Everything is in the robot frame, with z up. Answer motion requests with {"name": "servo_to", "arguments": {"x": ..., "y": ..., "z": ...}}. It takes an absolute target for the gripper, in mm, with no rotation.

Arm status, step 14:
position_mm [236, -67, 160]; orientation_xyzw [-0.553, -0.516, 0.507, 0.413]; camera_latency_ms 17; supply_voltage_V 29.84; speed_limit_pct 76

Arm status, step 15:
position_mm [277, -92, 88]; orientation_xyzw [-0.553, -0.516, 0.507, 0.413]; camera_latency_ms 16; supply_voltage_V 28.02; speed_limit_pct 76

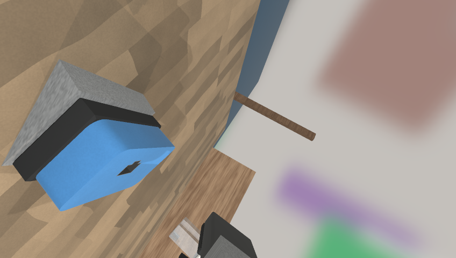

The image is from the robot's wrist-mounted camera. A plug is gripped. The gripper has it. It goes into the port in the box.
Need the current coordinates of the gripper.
[277, -92, 88]
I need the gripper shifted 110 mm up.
{"name": "servo_to", "arguments": {"x": 277, "y": -92, "z": 198}}
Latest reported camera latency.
16 ms
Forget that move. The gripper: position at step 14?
[236, -67, 160]
